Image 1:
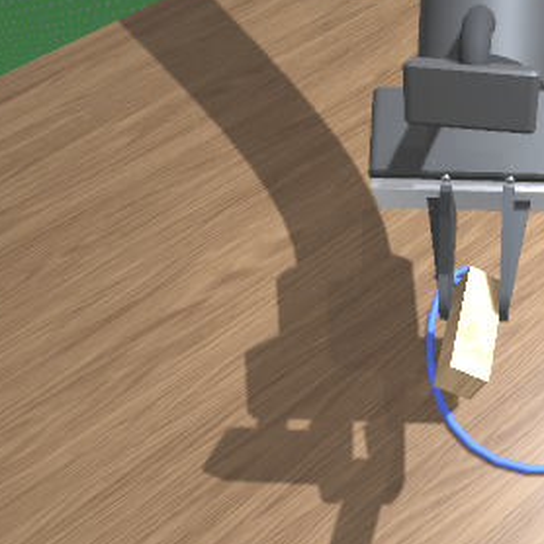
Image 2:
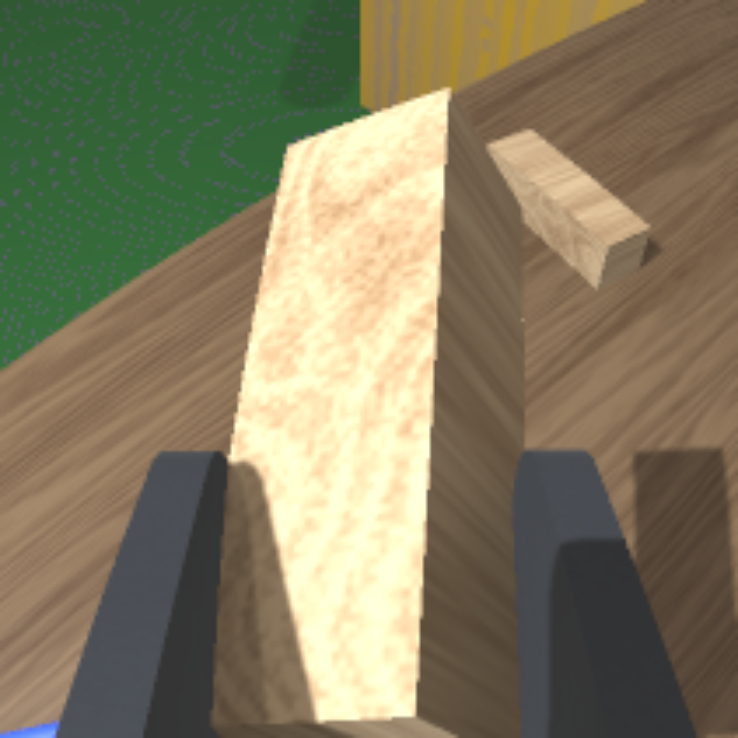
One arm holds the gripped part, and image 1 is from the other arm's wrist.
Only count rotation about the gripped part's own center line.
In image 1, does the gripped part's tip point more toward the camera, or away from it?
toward
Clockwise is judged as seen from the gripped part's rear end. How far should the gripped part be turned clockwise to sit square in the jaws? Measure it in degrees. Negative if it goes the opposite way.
29.4
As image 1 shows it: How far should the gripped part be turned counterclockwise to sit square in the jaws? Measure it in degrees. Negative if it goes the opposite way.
29.4
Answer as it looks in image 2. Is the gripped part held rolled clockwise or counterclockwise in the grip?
counterclockwise
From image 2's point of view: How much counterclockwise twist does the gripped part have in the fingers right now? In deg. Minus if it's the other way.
29.4
